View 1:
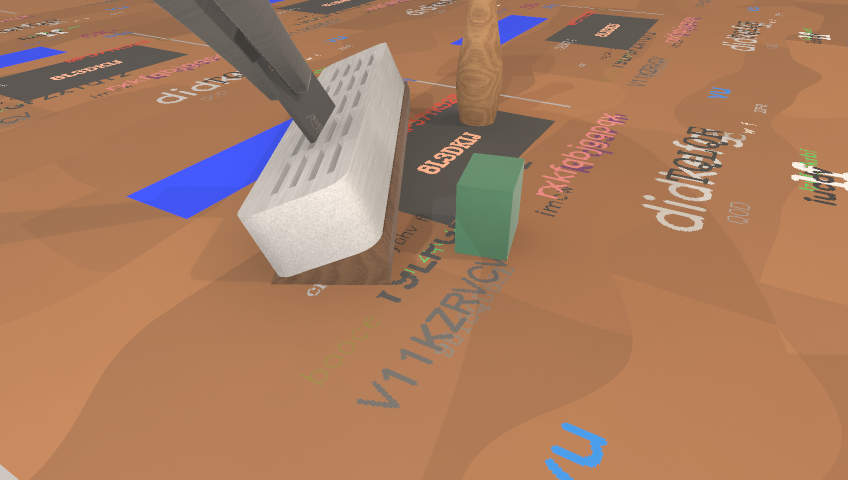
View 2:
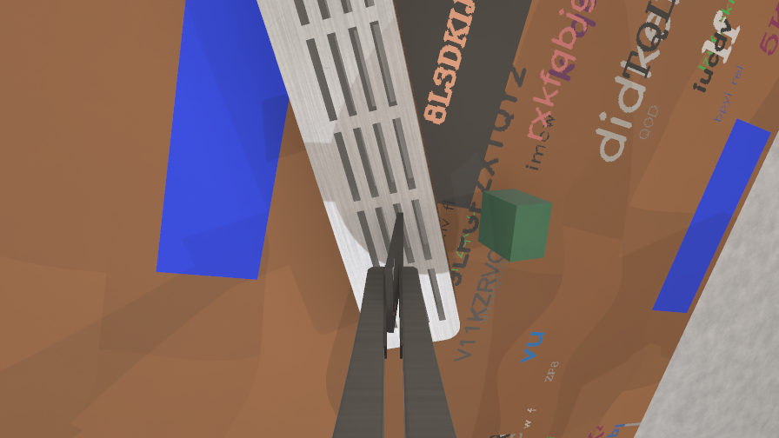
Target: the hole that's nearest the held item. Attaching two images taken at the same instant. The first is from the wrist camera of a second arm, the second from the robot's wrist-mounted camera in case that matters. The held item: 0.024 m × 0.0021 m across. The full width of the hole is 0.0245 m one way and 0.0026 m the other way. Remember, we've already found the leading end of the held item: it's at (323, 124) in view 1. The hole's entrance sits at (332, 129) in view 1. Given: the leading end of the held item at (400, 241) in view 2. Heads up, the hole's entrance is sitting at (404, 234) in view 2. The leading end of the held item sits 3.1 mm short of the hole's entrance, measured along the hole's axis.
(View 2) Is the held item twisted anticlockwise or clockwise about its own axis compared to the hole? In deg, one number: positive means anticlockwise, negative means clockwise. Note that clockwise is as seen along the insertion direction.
-13

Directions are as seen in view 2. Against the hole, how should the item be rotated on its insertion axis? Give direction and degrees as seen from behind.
Anticlockwise 13°

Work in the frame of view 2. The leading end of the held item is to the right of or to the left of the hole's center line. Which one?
left

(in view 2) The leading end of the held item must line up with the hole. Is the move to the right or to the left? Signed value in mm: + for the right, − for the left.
1.2

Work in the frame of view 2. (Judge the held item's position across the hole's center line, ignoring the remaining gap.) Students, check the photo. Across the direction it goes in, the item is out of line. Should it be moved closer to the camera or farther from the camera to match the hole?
Closer

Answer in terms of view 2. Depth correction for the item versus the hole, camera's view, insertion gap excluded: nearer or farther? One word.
nearer

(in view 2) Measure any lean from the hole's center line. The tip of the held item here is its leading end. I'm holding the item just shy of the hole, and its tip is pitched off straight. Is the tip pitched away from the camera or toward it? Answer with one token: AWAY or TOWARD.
TOWARD

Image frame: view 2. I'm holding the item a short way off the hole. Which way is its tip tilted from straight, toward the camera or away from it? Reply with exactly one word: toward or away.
toward

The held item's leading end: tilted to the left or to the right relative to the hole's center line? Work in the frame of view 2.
right

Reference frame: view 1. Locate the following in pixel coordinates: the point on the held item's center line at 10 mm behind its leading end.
(307, 101)

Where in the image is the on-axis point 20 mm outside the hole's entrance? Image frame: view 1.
(305, 78)

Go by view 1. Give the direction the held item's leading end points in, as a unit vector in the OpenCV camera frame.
[0.48, 0.69, 0.55]

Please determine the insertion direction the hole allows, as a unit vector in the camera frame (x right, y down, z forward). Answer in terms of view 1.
[0.38, 0.78, 0.50]

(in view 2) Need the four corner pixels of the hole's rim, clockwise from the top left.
(392, 204), (400, 202), (414, 262), (407, 263)

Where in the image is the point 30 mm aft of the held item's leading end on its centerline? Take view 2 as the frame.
(390, 298)

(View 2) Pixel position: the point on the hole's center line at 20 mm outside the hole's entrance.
(403, 262)

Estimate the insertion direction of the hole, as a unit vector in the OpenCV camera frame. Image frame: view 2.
[0.04, -0.40, 0.91]

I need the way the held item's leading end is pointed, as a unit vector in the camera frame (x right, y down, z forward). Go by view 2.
[0.12, -0.50, 0.86]

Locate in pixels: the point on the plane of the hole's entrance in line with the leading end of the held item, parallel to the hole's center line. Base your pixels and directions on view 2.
(400, 237)

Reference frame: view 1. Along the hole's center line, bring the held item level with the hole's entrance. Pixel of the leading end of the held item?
(328, 131)

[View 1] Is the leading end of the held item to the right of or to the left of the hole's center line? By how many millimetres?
left, 1.8 mm

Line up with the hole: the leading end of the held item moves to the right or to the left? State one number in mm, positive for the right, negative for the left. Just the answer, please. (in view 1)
1.8
